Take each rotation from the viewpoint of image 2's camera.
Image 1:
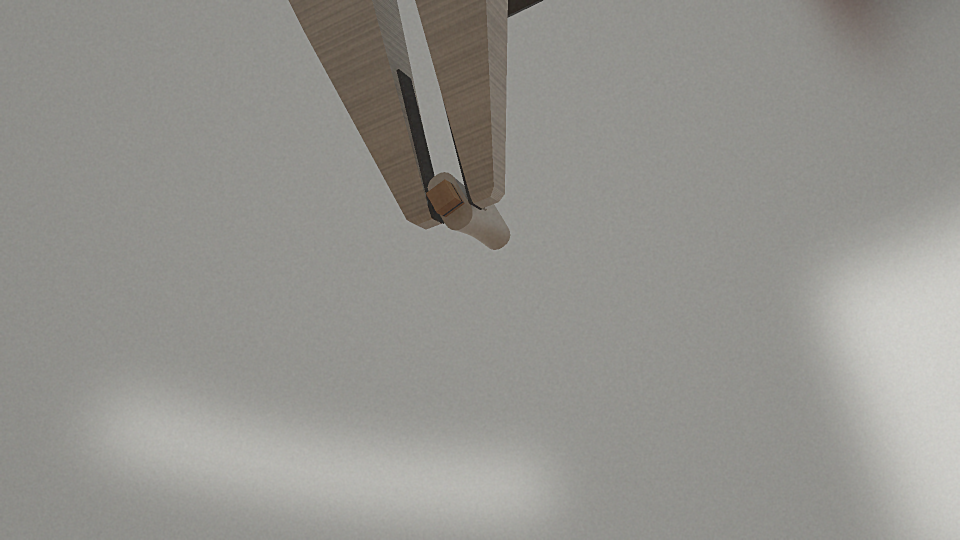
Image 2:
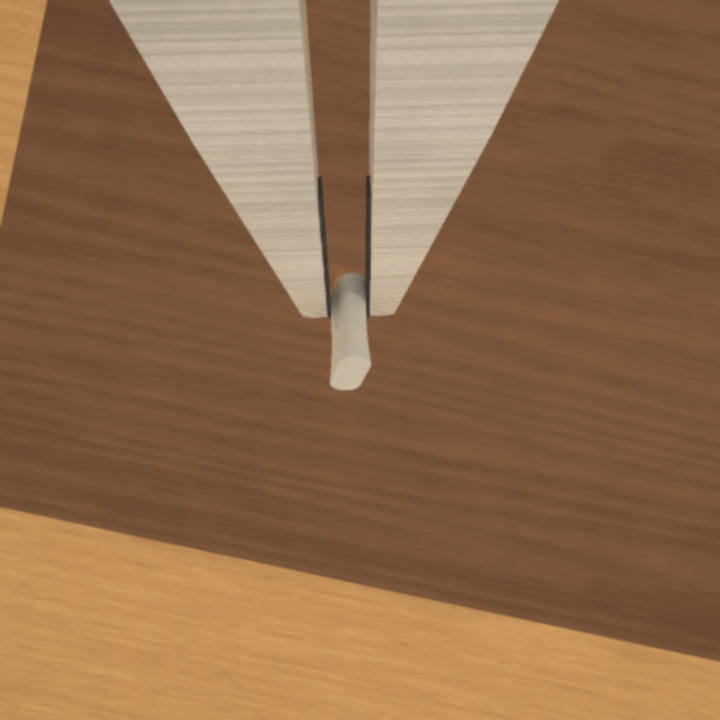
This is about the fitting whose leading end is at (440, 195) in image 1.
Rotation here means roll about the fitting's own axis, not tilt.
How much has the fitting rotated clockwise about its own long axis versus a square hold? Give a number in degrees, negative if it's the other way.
+16.0
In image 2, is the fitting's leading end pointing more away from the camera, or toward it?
Away
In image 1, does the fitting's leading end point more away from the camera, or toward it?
Toward
